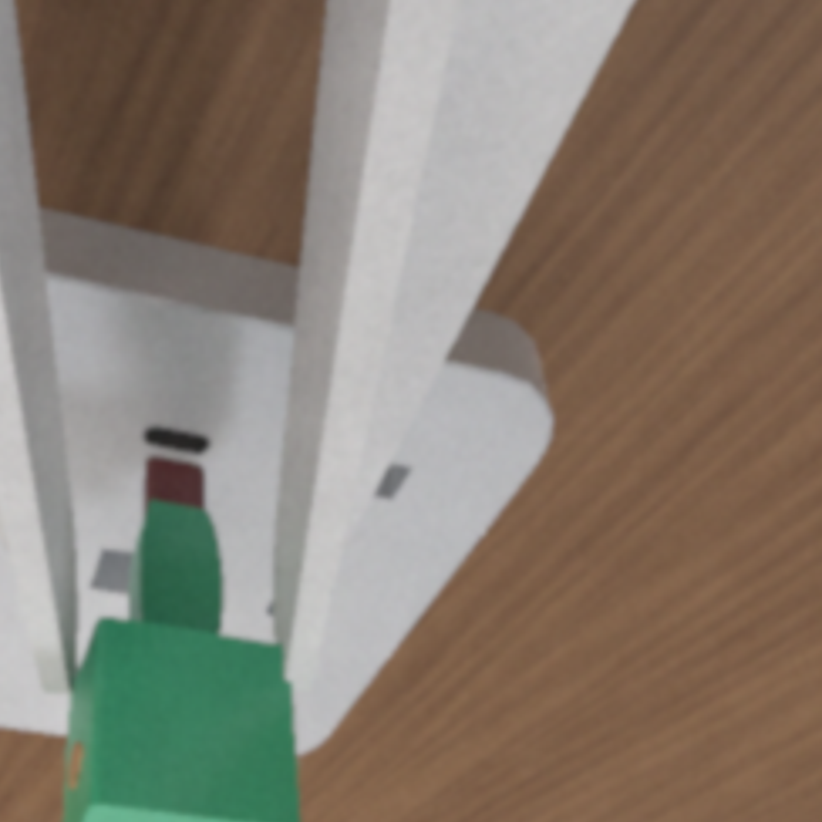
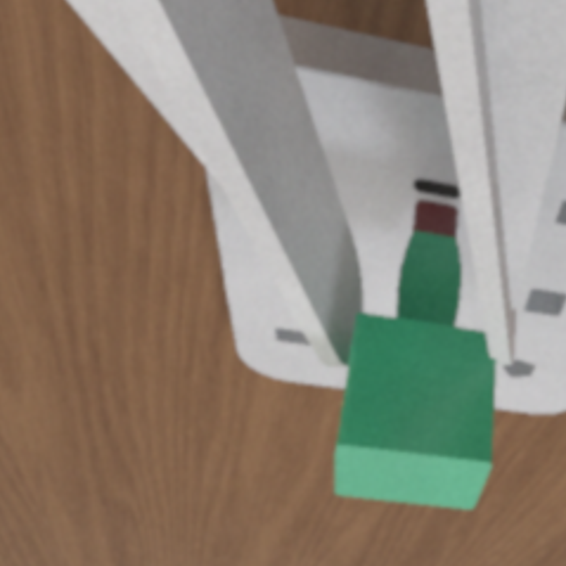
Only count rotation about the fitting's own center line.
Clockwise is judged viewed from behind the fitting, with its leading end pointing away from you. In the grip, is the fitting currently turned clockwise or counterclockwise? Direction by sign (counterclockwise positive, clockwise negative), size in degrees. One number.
-16
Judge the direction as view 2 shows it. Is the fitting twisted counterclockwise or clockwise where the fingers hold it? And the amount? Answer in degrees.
clockwise, 16°
